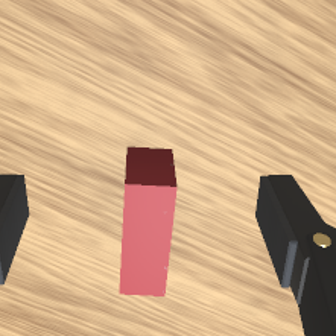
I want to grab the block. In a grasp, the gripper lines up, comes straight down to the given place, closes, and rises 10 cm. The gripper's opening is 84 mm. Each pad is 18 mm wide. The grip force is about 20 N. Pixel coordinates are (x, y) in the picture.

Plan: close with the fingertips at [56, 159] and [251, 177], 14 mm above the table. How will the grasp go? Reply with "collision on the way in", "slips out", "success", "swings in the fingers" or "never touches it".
success
